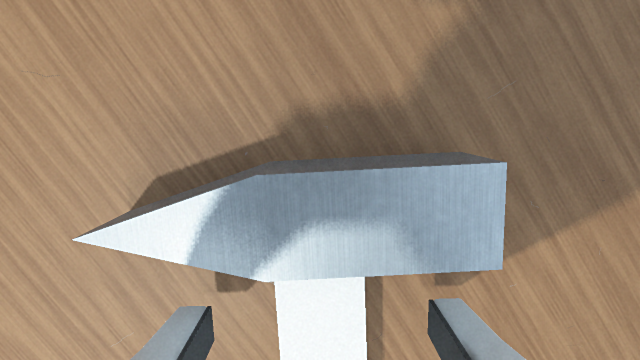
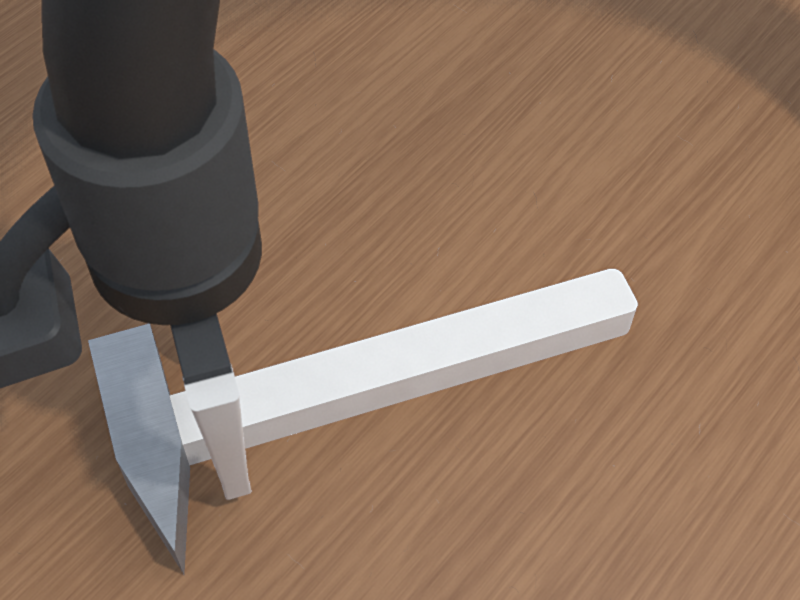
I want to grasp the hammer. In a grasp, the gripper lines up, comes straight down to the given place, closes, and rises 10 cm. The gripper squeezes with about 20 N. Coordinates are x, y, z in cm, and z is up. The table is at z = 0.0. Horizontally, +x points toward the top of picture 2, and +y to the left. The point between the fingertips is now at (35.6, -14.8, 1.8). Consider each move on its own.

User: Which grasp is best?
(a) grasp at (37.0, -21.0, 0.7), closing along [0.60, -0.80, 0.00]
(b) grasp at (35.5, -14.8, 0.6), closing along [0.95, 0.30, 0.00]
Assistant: (b)

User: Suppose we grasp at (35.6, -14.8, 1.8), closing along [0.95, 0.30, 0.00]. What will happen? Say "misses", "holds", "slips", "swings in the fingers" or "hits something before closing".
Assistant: holds
